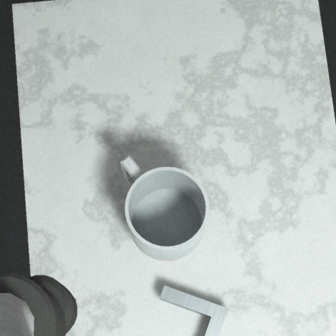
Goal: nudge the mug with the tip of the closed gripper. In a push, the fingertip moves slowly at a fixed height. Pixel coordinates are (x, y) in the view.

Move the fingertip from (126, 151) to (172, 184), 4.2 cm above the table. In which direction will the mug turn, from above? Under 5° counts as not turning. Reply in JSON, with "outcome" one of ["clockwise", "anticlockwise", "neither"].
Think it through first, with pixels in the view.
In the view, it goes mostly right.
The center of mass is at (163, 212).
The push's line passes above the center of mass.
Pushing right, above the center of mass, turns it clockwise.
Answer: {"outcome": "clockwise"}
